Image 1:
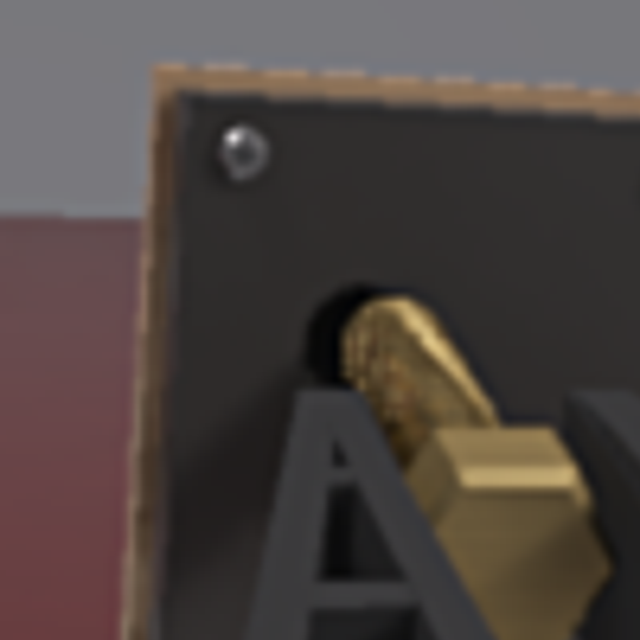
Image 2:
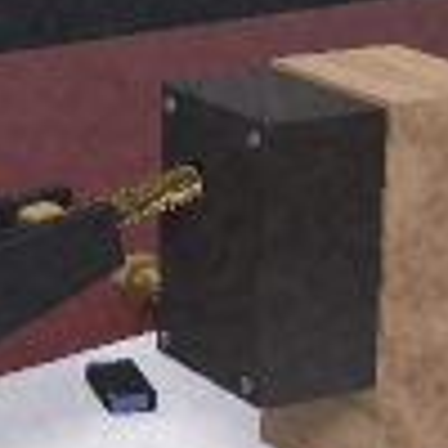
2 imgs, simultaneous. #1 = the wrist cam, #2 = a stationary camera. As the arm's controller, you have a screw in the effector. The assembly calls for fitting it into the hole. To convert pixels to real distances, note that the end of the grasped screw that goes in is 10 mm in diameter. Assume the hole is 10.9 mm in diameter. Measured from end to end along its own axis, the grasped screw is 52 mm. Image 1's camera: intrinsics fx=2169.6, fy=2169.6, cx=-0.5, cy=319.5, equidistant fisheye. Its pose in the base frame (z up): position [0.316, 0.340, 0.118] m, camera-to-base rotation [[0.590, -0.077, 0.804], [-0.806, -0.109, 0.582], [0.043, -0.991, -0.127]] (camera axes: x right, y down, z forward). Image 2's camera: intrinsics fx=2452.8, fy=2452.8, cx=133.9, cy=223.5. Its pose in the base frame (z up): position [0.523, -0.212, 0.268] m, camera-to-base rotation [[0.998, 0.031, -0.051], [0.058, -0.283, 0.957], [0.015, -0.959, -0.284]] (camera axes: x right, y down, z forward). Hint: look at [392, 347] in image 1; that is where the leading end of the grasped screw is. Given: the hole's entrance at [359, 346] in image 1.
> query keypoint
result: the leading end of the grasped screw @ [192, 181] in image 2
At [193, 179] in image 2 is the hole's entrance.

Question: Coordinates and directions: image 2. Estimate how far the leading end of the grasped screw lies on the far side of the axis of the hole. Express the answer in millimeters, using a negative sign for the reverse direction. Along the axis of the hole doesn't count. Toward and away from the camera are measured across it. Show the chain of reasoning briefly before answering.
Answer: Tip at [192, 181], hole at [193, 179]
Gap along the axis ≈ 2.0 mm
Pushed straight in, it lands at [199, 180]
Its miss has a component of 5.5 px toward the camera
Scale that way ≈ 1.86 px/mm
Offset = 5.5 / 1.86 = 3.0 mm
Answer: -3.0
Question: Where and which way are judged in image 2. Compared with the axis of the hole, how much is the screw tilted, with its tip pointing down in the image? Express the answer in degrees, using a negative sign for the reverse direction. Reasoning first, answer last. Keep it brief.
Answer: Tip at [192, 181]
20 mm back along its center line: [131, 204]
If it were straight, that would be at [128, 190]
The difference has a component of 14.2 px down in the image
At about 3.74 px/mm, that's 14.2 / 3.74 = 3.8 mm
Its back end leans asin(3.8 / 20) = 11° that way, so its tip points up in the image
Answer: -11
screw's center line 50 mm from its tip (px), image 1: [503, 558]
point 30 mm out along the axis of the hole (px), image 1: [400, 395]
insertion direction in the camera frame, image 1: [0.05, -0.12, 0.99]
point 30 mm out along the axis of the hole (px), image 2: [97, 192]
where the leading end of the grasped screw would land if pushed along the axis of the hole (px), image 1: [389, 344]
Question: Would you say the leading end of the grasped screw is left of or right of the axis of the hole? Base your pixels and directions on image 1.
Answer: right
